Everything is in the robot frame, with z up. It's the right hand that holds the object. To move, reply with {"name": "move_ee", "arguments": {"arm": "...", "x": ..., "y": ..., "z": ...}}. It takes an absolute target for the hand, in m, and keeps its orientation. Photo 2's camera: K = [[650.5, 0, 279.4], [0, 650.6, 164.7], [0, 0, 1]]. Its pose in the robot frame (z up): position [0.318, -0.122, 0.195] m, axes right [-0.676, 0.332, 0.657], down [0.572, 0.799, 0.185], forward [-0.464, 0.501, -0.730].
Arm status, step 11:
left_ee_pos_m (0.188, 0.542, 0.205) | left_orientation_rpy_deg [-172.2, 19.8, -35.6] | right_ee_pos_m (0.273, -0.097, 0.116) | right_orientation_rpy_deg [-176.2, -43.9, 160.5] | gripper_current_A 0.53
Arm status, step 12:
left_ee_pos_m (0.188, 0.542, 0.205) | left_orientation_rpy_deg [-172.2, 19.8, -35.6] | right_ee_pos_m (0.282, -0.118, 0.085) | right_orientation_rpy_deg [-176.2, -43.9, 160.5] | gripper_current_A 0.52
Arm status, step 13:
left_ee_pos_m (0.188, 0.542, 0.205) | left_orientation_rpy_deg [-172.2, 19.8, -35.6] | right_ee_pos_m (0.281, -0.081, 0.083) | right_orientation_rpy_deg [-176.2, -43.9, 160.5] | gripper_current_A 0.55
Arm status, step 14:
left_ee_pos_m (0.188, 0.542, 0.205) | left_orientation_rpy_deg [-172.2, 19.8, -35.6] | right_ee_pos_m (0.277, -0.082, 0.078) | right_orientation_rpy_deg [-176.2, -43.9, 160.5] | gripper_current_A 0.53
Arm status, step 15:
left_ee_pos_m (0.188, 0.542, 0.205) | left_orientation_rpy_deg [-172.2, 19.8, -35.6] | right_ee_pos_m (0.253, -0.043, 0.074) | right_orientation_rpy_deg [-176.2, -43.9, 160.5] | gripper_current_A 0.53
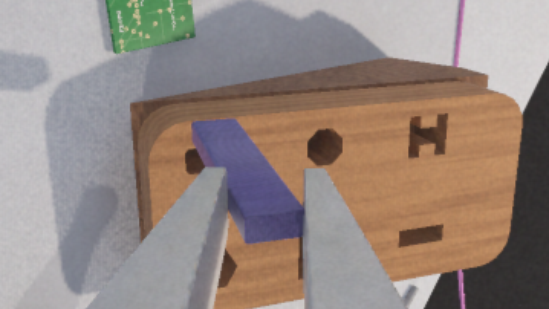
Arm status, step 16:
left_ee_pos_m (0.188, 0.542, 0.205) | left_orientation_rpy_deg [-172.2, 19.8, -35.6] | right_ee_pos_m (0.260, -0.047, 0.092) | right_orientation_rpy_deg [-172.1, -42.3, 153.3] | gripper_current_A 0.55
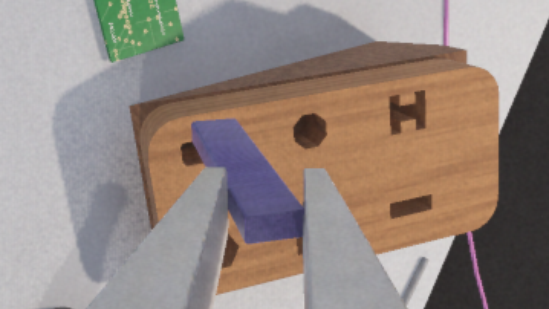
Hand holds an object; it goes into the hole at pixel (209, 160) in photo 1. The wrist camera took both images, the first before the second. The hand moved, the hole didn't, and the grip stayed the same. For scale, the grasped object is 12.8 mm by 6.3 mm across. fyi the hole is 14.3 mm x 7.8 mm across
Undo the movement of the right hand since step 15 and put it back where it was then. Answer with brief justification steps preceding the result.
Now at (0.260, -0.047, 0.092)
Move by (-0.007, 0.004, -0.018)
x: 0.260 - 0.007 = 0.253
y: -0.047 + 0.004 = -0.043
z: 0.092 - 0.018 = 0.074
Final answer: {"name": "move_ee", "arguments": {"arm": "right", "x": 0.253, "y": -0.043, "z": 0.074}}
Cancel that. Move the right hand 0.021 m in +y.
{"name": "move_ee", "arguments": {"arm": "right", "x": 0.260, "y": -0.026, "z": 0.092}}
